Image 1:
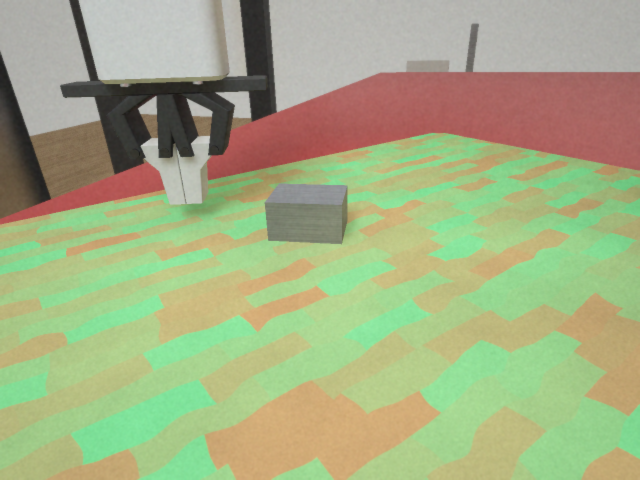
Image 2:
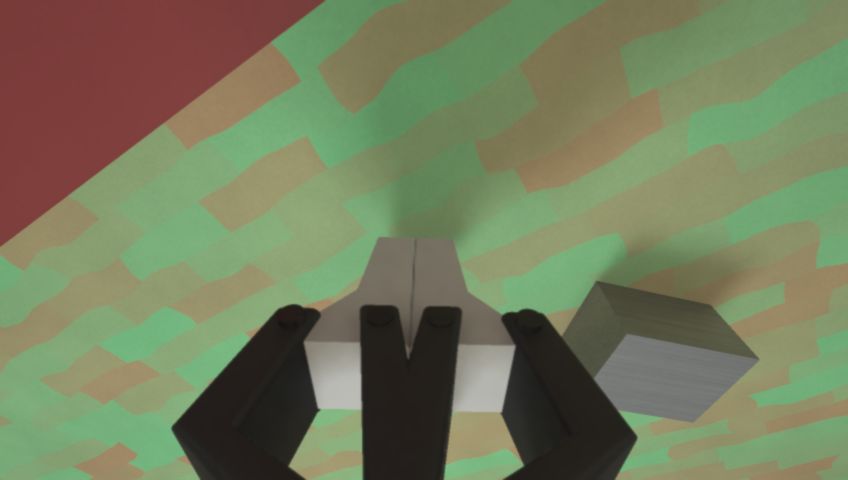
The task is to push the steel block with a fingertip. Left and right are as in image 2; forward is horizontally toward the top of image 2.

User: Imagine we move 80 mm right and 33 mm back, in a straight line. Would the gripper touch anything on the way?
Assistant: Yes.

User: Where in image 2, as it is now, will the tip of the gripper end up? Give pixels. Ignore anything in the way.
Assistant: (688, 359)

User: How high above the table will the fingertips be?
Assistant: 11 mm

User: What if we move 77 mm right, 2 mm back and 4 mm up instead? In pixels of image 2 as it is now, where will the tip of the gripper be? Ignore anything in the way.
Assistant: (733, 286)

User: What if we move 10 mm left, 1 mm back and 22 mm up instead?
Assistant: (362, 337)

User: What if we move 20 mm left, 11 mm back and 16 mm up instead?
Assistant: (327, 347)

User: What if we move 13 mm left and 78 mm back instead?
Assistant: (382, 442)

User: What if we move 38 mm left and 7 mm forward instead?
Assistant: (256, 244)
